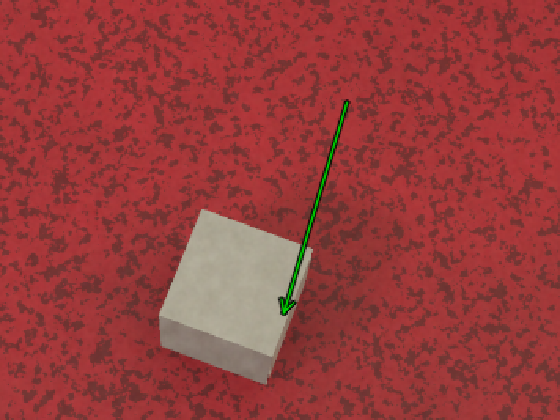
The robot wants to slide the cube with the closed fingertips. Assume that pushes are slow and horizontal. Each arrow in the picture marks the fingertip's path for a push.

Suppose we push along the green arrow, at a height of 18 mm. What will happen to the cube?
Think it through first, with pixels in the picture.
The push goes from (347, 102) to (283, 312).
In the picture, it goes mostly down.
The center of mass is at (234, 299). Projected to the push's height, it's at (235, 290).
The push's line passes right of the center of mass.
Pushing down, right of the center of mass, turns it clockwise.
Answer: It slides, and turns clockwise by about 50° (seen from above).
